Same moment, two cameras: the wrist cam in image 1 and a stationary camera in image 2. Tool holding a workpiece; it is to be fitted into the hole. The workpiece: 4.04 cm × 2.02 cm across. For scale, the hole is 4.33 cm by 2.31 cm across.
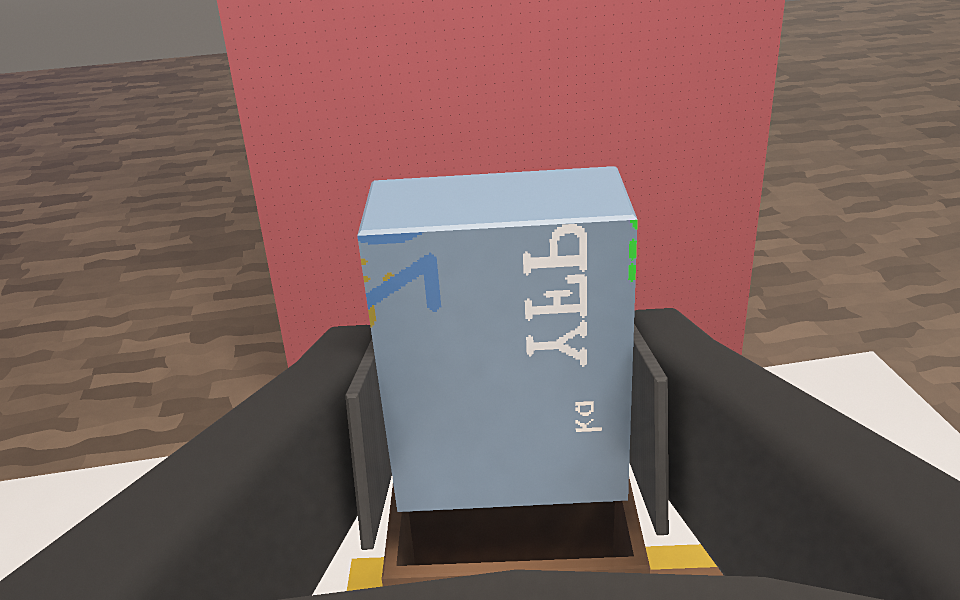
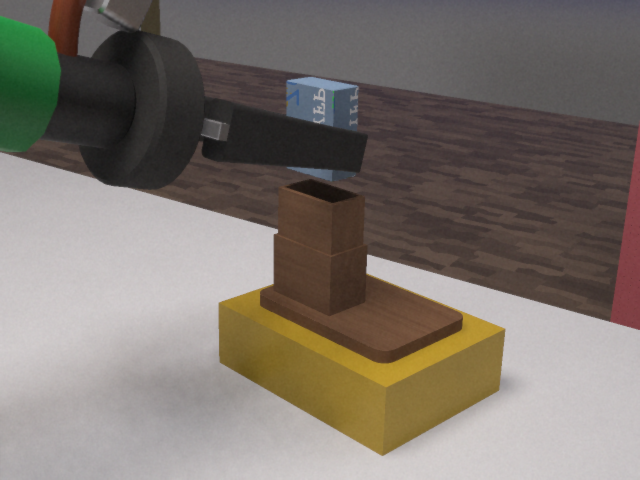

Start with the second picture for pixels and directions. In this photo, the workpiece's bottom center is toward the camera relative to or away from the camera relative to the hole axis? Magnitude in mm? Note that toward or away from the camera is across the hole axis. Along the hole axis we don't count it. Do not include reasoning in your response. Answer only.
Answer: toward, 1 mm

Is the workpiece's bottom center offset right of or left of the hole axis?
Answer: left

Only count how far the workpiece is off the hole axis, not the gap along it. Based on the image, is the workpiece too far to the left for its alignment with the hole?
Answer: Yes

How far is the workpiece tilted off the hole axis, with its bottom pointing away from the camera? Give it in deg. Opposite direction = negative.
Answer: -0.4

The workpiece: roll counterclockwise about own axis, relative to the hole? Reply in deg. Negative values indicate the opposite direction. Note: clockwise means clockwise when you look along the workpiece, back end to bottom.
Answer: 0.0
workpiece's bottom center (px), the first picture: (510, 470)
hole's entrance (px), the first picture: (512, 516)
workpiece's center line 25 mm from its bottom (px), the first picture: (504, 358)
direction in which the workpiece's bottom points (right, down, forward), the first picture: [0.06, 0.86, 0.50]
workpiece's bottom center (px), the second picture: (320, 172)
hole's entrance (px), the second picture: (321, 191)
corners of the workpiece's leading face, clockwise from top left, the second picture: (287, 168), (310, 163), (354, 176), (332, 181)
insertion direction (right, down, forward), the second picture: [-0.02, 0.94, 0.35]
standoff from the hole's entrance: 12 mm
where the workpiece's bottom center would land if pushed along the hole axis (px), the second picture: (320, 191)
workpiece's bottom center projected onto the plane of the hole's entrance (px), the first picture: (512, 519)

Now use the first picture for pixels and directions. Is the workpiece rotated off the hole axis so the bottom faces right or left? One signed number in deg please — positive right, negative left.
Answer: 0.6

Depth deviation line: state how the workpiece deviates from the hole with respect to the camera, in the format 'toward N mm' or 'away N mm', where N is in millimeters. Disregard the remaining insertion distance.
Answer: toward 1 mm

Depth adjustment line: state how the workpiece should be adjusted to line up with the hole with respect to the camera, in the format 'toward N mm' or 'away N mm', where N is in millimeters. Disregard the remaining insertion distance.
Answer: away 1 mm
